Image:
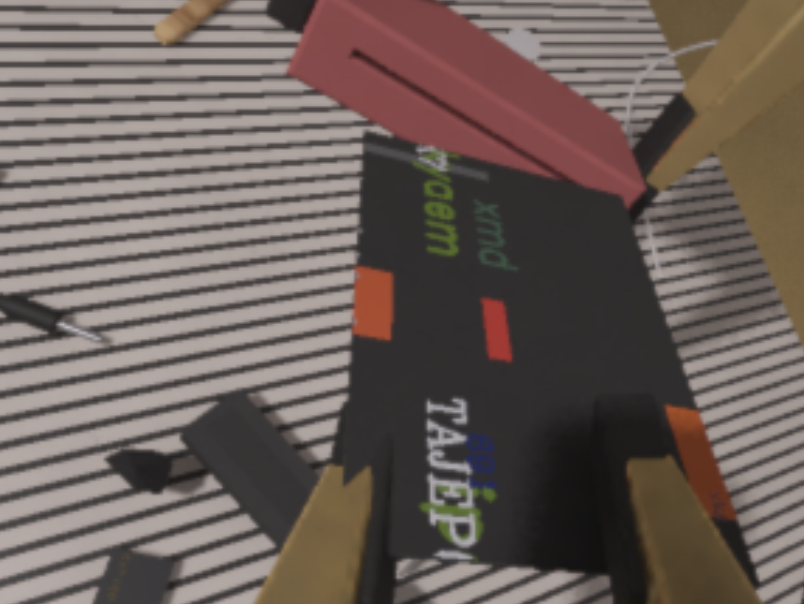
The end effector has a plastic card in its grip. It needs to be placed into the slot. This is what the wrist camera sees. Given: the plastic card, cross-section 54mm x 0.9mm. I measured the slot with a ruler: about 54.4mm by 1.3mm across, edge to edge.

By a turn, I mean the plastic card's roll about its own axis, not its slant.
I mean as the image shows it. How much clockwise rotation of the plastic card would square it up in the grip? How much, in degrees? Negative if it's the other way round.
-21

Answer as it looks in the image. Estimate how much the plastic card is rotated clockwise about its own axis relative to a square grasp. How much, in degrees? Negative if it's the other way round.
21

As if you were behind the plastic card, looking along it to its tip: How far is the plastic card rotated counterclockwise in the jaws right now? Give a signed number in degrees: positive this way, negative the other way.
-21

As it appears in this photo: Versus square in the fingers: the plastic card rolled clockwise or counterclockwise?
Clockwise
